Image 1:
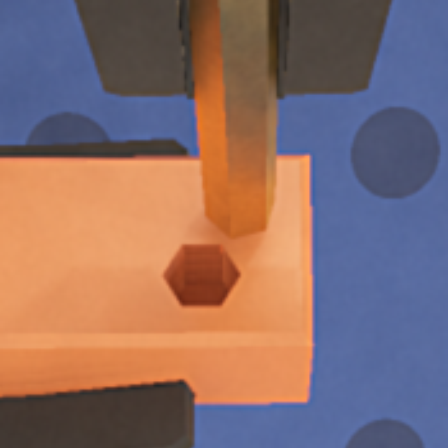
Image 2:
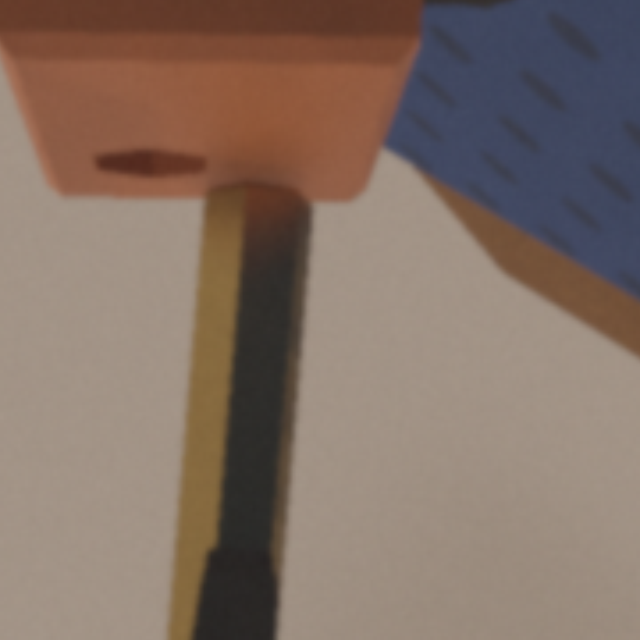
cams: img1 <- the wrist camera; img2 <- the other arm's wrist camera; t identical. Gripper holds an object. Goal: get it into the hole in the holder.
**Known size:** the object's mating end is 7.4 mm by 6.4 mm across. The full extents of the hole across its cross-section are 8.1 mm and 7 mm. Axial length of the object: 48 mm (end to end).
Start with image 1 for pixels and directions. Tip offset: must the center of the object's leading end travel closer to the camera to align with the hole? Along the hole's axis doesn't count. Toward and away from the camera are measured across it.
yes

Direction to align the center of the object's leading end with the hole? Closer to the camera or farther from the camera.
closer

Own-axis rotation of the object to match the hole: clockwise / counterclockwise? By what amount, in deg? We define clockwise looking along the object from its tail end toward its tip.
clockwise, 14.8°

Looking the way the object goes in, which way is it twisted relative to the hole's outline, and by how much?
Counterclockwise, 14.8°

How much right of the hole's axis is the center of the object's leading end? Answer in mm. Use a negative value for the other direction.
+4.2

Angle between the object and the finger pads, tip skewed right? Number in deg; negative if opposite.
+0.4

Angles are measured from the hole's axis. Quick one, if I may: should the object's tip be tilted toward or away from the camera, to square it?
Toward

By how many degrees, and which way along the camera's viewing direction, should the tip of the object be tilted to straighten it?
3.4° toward the camera
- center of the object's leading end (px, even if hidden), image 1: (240, 209)
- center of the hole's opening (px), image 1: (201, 275)
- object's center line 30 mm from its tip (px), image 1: (235, 39)
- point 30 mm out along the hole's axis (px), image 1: (188, 101)
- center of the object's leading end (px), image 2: (260, 193)
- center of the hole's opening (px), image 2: (150, 163)
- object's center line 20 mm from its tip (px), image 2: (234, 501)
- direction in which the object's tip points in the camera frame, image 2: [0.08, -1.00, 0.00]
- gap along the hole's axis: 0.8 mm
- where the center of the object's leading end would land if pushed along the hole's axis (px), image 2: (260, 180)
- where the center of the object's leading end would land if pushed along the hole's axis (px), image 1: (240, 213)
